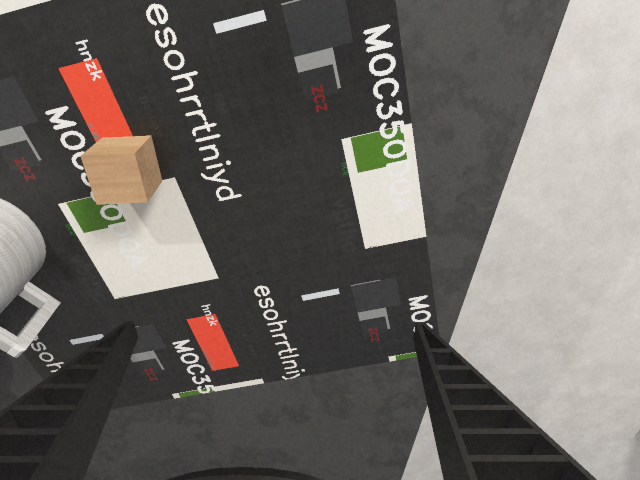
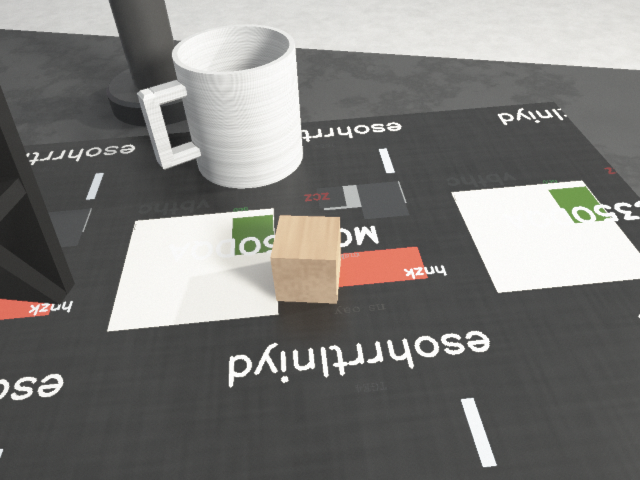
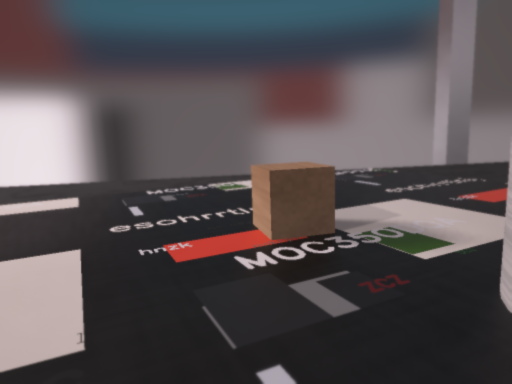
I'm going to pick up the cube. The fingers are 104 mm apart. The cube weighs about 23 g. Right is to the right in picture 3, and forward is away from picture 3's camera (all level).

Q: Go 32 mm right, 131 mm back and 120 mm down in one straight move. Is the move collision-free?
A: Yes.
